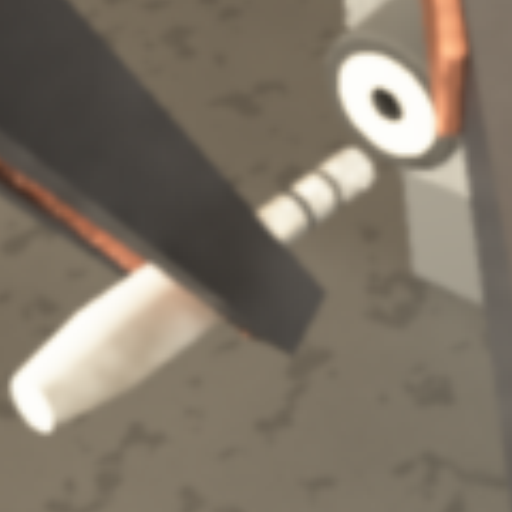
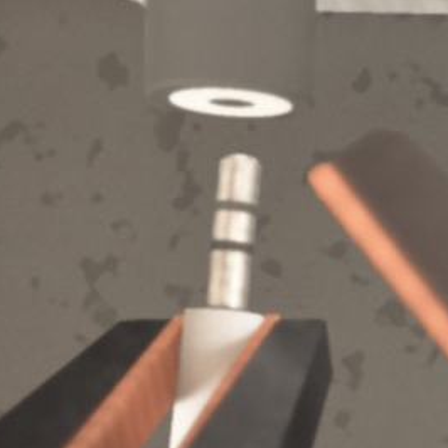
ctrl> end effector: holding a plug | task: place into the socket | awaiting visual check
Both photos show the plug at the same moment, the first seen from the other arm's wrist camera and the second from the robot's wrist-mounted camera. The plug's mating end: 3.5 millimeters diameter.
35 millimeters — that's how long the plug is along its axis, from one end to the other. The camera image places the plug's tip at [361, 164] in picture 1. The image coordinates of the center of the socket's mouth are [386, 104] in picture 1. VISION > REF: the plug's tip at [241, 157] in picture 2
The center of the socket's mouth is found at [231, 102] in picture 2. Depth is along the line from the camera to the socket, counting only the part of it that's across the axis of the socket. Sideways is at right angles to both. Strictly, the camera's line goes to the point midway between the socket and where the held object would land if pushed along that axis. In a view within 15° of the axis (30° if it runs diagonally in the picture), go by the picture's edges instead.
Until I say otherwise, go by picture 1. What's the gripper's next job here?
Tilt the plug's back end 6° down in the image, pivoting on its tip. Move the plug 2.2 mm up in the image and 2.8 mm towards the camera. Then guide it straight in.

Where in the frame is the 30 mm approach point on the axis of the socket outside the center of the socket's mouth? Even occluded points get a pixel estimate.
[146, 323]

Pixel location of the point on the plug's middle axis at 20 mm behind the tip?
[190, 288]

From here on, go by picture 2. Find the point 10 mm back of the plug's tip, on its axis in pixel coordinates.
[229, 268]

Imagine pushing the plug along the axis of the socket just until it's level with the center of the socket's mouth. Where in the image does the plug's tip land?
[242, 112]

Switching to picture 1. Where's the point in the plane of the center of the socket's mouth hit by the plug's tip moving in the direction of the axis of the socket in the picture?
[389, 138]
